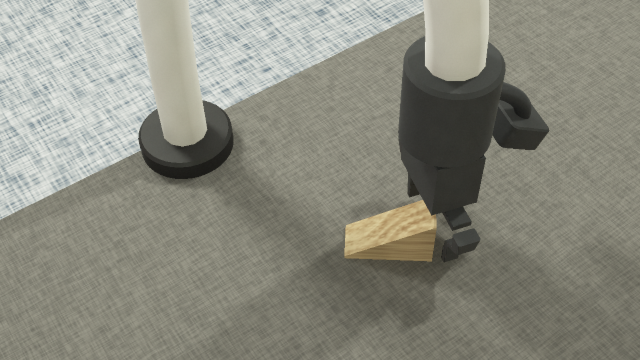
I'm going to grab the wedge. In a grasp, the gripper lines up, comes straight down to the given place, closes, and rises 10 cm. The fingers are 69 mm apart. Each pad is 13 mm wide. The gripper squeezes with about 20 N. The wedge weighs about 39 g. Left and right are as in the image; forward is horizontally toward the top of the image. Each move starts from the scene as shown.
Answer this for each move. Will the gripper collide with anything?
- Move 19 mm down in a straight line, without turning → Yes
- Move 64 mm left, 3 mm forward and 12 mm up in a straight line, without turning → Yes
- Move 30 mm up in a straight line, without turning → No
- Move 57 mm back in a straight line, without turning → Yes
